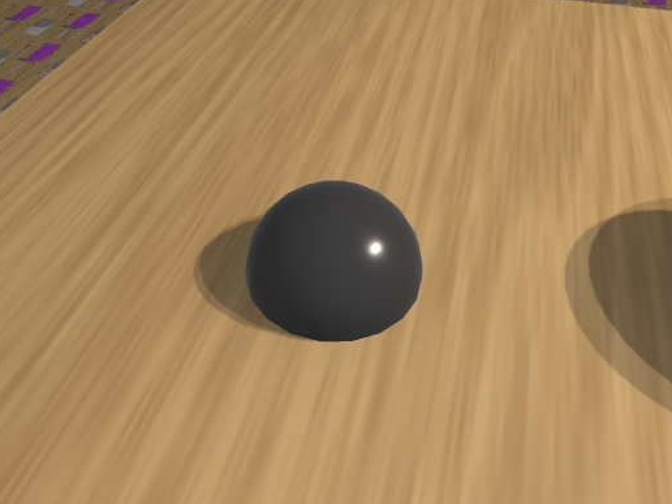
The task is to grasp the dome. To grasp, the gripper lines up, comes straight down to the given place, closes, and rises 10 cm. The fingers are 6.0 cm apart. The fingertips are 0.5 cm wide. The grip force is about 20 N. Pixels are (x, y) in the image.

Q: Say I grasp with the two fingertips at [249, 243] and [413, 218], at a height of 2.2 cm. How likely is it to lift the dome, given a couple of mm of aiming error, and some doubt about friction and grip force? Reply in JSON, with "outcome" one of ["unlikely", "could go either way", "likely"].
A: {"outcome": "unlikely"}
